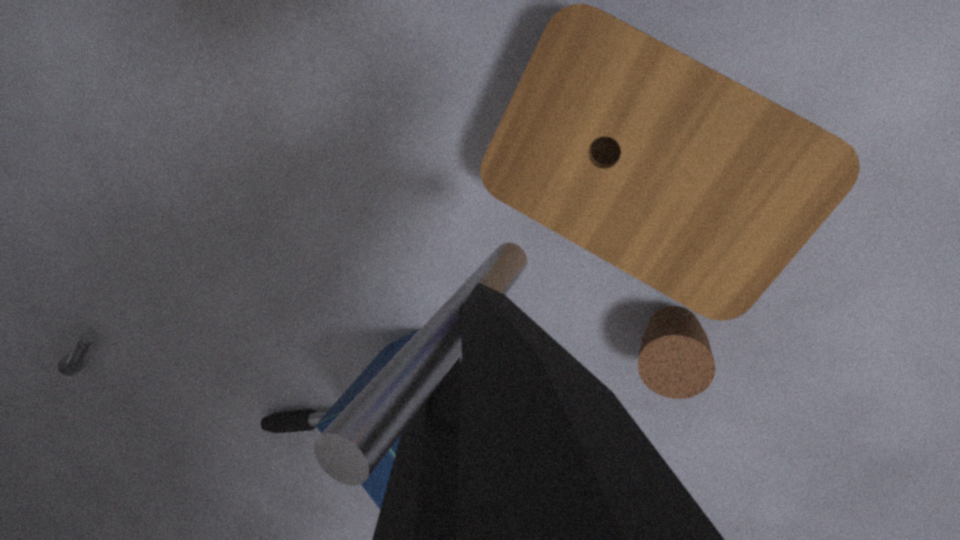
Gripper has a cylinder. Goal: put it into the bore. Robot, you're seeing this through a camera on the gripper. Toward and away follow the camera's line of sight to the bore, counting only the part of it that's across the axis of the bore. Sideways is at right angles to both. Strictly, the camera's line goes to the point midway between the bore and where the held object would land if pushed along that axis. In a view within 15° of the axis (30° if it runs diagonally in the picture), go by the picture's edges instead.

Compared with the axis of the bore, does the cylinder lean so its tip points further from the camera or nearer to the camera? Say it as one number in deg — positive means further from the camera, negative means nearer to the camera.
-4
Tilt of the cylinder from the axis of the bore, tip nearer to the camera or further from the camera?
Nearer
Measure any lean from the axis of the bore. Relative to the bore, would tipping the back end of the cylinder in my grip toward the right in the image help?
Yes
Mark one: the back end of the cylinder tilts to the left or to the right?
left
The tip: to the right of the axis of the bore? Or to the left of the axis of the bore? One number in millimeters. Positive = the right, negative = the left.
-7
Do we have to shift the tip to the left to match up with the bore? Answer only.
No
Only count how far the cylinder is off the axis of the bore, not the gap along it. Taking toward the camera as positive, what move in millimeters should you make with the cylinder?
25 mm
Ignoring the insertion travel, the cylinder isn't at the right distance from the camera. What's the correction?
Bring it closer to the camera.
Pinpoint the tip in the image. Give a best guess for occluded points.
(510, 259)
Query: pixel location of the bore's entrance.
(604, 152)
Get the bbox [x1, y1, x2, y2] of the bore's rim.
[588, 136, 620, 168]
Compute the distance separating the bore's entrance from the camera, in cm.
17.2 cm
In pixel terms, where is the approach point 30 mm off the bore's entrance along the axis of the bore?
(593, 175)
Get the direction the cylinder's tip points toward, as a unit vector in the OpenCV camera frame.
[0.36, -0.39, 0.85]
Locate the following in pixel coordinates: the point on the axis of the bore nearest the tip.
(587, 188)
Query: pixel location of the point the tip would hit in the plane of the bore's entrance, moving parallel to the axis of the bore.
(543, 210)
